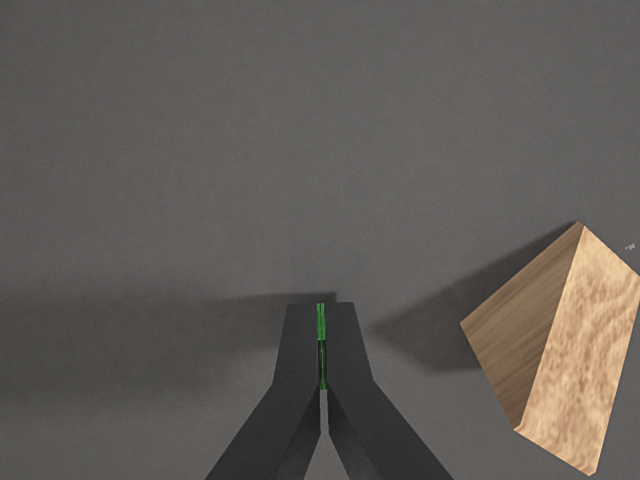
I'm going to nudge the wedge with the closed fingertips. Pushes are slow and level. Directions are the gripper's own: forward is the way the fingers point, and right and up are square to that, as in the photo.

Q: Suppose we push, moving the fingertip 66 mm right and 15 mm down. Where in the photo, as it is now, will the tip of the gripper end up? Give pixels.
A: (529, 357)

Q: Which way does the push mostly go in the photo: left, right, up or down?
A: right

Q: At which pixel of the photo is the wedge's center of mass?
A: (551, 342)

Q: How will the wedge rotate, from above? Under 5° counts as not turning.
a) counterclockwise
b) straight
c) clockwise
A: a
